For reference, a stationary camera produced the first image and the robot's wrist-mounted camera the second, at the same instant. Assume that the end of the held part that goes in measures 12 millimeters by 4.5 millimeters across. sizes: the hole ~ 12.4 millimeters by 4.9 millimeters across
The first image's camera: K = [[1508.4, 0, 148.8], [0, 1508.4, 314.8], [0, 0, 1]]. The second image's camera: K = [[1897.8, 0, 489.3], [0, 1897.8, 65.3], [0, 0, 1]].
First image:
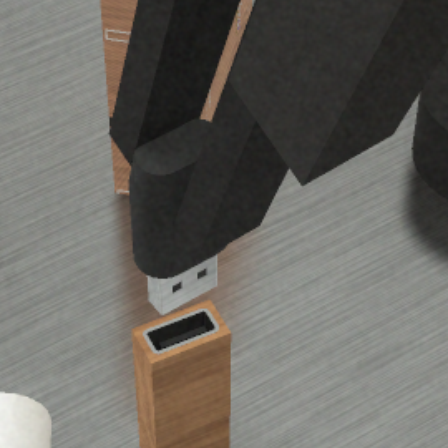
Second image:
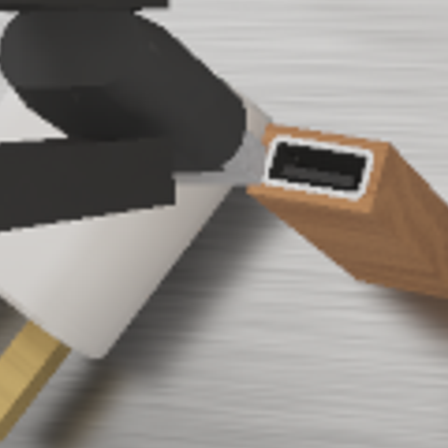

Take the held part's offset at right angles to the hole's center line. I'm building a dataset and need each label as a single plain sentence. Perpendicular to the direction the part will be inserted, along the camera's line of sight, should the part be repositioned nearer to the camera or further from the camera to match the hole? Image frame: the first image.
It should be repositioned further from the camera.
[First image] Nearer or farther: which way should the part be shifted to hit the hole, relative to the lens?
Farther
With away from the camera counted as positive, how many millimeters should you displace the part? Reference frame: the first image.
7.7 mm
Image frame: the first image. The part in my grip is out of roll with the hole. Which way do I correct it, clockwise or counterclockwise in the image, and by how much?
Clockwise, by 9°.
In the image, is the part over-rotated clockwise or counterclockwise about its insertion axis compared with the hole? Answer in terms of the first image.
counterclockwise
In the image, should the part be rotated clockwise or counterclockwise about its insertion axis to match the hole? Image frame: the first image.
clockwise
